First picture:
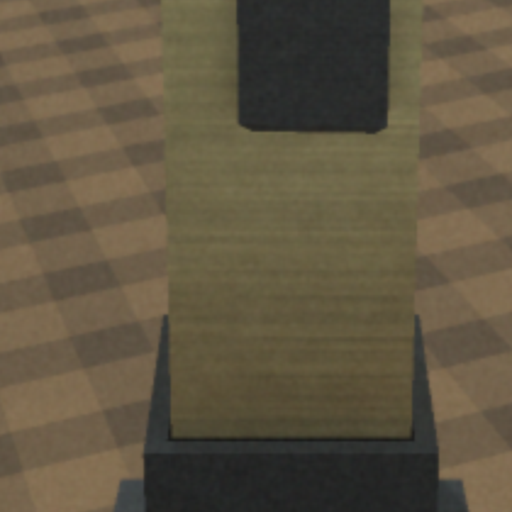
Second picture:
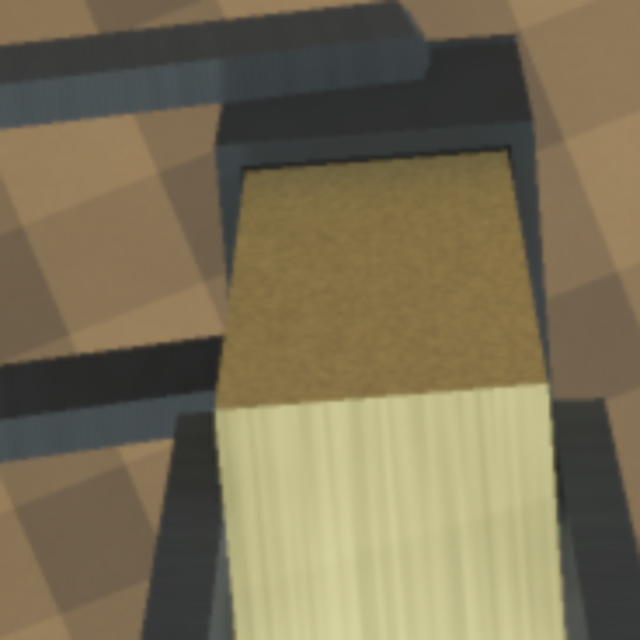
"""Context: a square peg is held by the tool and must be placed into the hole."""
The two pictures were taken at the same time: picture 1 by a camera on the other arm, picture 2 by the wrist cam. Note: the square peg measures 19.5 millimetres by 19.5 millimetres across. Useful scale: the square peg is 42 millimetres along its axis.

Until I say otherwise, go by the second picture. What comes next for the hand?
It's lined up and straight, so push it straight in.

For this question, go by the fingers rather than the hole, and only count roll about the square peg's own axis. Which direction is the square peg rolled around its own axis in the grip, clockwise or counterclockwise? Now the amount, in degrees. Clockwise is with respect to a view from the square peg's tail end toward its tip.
3° counterclockwise
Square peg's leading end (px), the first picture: [291, 377]
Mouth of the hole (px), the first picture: [291, 379]
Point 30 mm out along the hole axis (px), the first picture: [291, 53]
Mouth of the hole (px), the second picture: [386, 282]
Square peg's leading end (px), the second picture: [386, 283]
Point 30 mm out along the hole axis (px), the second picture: [391, 460]
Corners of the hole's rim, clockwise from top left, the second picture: [240, 166], [511, 145], [528, 396], [263, 417]
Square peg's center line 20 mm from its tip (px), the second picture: [389, 395]
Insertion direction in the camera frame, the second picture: [-0.04, -0.20, 0.98]
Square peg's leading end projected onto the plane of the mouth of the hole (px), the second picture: [386, 282]
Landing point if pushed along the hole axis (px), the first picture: [291, 379]
